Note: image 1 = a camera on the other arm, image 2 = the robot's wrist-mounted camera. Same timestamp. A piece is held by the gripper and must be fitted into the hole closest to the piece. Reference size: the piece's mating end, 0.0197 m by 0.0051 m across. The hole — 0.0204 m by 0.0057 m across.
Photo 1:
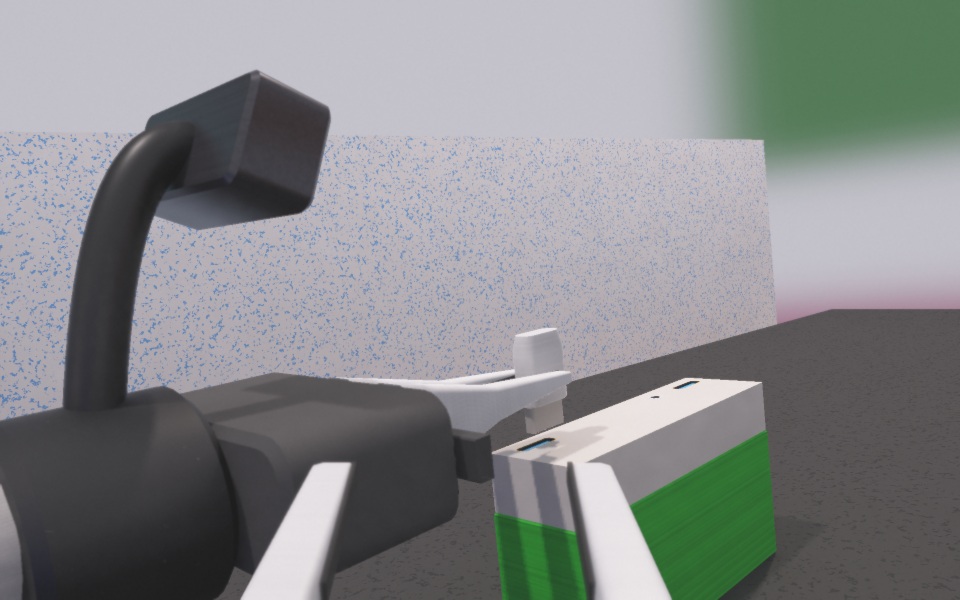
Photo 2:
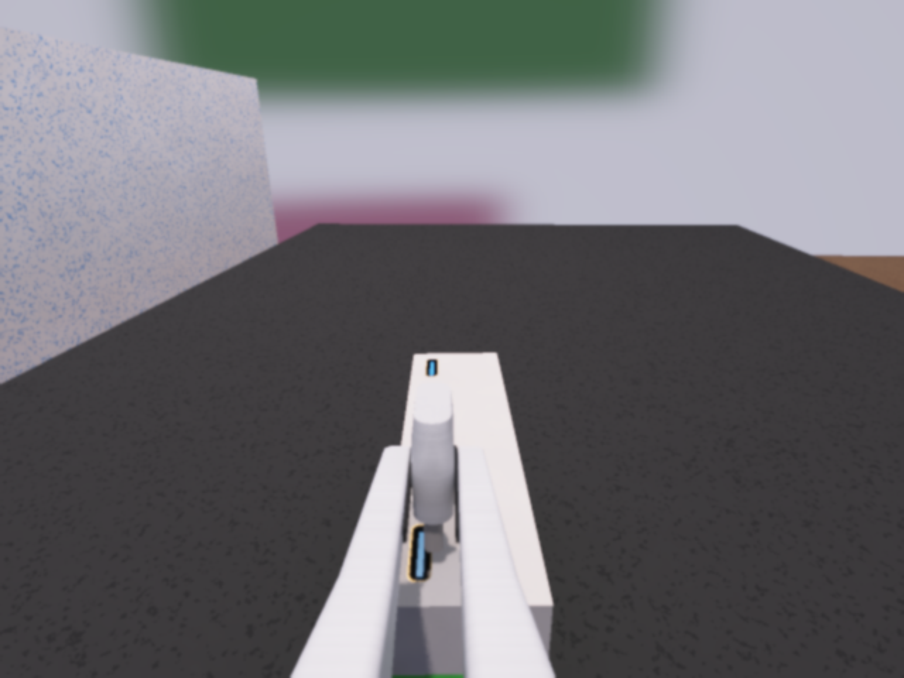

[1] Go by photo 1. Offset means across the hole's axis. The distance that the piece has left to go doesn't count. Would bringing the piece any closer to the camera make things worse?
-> Yes

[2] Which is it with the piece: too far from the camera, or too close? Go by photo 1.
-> Too close to the camera, 0.9 mm.

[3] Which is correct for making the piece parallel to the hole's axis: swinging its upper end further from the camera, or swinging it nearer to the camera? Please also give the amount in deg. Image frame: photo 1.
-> 1 deg further

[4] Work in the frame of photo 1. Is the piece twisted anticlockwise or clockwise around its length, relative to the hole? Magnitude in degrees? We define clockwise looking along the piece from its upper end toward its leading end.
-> 0 deg
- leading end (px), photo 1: [545, 427]
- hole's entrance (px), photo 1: [536, 444]
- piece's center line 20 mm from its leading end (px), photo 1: [540, 378]
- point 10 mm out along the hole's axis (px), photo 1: [533, 420]
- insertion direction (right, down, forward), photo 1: [0.10, 0.99, 0.07]
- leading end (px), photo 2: [434, 525]
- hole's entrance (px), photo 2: [420, 551]
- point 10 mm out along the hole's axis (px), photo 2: [419, 522]
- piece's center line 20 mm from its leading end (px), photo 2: [433, 464]
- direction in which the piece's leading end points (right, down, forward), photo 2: [0.00, 0.93, 0.38]
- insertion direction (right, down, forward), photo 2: [0.01, 0.93, 0.37]
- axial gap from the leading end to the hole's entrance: 0.0069 m
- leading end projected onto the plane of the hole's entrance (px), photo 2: [434, 545]
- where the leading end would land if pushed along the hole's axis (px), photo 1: [547, 444]
